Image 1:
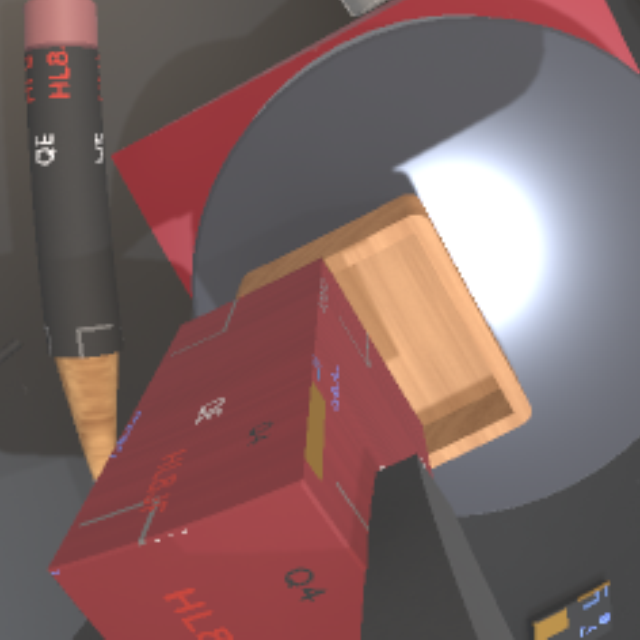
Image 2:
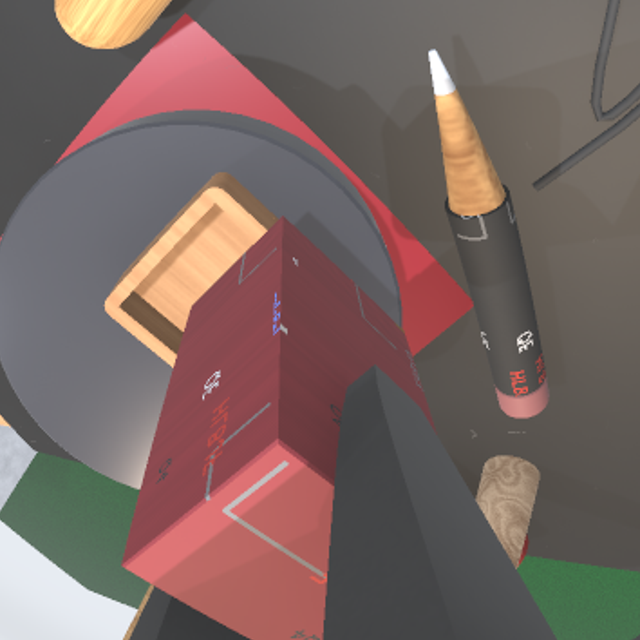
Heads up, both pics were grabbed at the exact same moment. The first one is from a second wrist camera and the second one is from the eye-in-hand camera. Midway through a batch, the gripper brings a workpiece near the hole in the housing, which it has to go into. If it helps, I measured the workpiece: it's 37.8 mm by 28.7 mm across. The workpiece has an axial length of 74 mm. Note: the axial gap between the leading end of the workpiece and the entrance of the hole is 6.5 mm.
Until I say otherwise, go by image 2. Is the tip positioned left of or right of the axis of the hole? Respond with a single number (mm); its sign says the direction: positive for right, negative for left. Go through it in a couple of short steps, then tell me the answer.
Tip at (299, 317), hole at (234, 317)
Gap along the axis ≈ 6.5 mm
Pushed straight in, it lands at (298, 305)
Its miss has a component of 62.8 px right
Scale that way ≈ 4.35 px/mm
Offset = 62.8 / 4.35 = 14.4 mm
So: 14.4

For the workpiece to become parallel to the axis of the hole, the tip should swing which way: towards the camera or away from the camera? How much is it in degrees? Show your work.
If it were straight, the workpiece would be seen about 25° from end-on
It's seen about 27° from end-on
Its rear end leans 27 - 25 = 2° away from the camera, so its tip points towards the camera
So: 2 deg away

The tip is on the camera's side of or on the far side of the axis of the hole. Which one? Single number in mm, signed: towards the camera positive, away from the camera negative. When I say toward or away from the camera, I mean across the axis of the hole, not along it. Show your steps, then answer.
Image 2: tip at (299, 317), hole at (234, 317)
Image 1: tip at (303, 377), hole at (385, 368)
Let g be the gap along the axis, d the offset away from image 2's camera, and s the offset to the right in image 2
s ≈ 14.4 mm
In image 2 it looks -2.8 mm out along the axis: 0.43 g + 0.9 d - 0.1 s = -2.8
In image 1 it looks 0.1 mm out along the axis: 0.44 g - 0.78 d - 0.45 s = 0.1
Solving: g = 6.6 mm, d = -4.7 mm
So: 4.7

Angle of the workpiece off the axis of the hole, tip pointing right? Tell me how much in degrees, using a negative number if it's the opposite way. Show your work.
Tip at (299, 317)
50 mm back along its center line: (303, 465)
If it were straight, that would be at (300, 458)
The difference has a component of 4.3 px right
At about 6.51 px/mm, that's 4.3 / 6.51 = 0.7 mm
Its rear end leans asin(0.7 / 50) = 1° that way, so its tip points left
So: -1
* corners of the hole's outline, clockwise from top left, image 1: (249, 314), (414, 232), (514, 412), (358, 485)
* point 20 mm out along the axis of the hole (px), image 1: (391, 419)
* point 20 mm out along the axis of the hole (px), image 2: (226, 359)
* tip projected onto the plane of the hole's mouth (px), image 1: (304, 362)
